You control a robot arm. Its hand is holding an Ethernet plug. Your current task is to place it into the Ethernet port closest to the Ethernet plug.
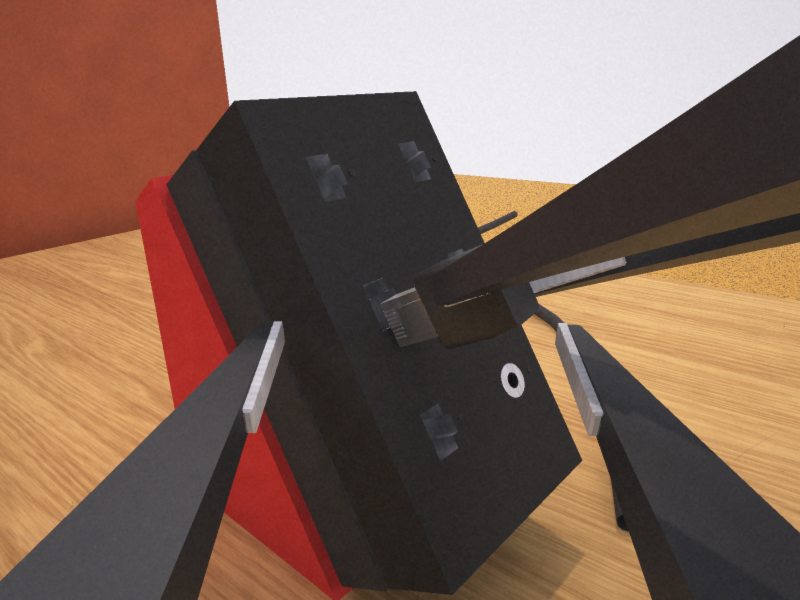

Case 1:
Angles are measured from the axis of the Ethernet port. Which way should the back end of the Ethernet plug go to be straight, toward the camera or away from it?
Toward the camera, by 2°.

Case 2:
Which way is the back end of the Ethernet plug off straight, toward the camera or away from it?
Away from the camera, by 2°.

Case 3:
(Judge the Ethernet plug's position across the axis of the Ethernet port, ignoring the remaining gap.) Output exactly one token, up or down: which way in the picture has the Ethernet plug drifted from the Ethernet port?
down

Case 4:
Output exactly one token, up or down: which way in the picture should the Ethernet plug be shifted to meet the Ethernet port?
up

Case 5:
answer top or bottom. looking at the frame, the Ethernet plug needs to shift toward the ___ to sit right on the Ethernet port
top

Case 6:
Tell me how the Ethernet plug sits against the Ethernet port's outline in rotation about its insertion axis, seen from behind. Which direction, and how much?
Counterclockwise, 6 degrees

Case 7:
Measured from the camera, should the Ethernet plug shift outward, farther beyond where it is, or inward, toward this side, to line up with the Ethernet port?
Inward

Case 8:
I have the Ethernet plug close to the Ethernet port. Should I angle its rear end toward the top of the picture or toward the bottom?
Top

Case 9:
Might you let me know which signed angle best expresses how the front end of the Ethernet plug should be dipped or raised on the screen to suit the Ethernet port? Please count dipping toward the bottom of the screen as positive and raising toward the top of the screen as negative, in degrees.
+4°
